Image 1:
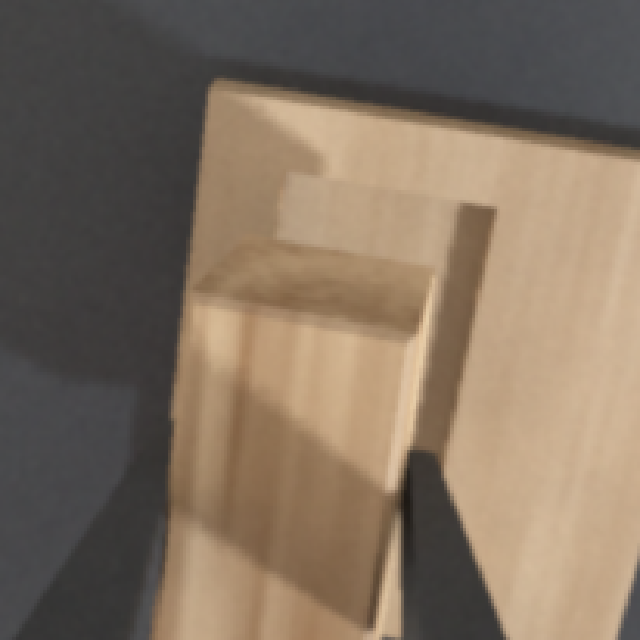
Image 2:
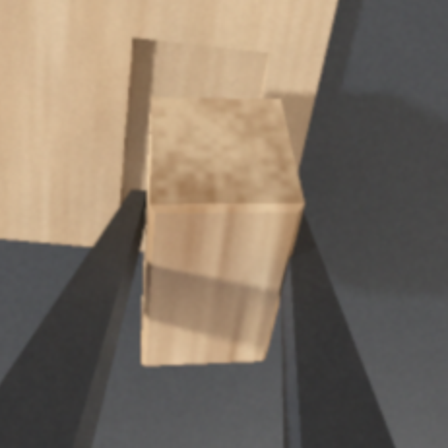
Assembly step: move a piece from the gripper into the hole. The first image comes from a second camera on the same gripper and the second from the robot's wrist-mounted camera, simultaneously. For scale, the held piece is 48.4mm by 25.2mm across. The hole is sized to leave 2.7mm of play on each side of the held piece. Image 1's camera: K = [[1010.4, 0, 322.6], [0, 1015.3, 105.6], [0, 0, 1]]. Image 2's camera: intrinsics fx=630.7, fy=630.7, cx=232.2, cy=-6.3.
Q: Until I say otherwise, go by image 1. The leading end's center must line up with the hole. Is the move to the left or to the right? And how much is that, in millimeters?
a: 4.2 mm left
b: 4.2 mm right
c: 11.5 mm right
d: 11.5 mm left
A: b
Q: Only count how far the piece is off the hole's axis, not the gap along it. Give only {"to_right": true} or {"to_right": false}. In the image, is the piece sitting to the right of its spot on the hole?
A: {"to_right": false}
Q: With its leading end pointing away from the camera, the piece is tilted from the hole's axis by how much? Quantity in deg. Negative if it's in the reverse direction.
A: +7
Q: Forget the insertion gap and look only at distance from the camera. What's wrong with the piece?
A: Too far from the camera.
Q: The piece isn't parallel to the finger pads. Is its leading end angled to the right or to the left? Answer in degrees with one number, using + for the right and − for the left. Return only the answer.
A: +9
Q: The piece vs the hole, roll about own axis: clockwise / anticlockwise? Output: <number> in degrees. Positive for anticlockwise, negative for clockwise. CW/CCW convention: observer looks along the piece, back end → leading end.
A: +2
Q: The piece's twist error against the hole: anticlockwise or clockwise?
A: The twist error is anticlockwise.
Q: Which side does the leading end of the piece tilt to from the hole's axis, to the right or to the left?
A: Right
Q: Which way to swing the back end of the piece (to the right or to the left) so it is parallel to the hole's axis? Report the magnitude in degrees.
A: 6° right
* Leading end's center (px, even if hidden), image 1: (319, 421)
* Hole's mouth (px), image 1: (360, 358)
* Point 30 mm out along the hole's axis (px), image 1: (342, 483)
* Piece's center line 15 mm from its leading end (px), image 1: (295, 474)
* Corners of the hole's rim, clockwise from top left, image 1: (282, 170), (497, 207), (431, 531), (237, 493)
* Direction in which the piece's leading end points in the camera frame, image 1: [0.19, -0.12, 0.97]
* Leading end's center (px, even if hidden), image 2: (206, 178)
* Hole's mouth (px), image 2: (189, 142)
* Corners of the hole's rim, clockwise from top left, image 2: (132, 37), (271, 53), (237, 231), (118, 220)
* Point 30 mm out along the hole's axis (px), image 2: (181, 242)
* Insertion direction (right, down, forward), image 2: [-0.01, -0.43, 0.90]
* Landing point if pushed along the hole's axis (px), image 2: (208, 136)
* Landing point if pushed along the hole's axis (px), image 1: (329, 367)
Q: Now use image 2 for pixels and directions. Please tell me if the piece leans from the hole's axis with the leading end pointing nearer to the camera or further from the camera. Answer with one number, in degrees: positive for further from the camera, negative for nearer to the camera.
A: -7
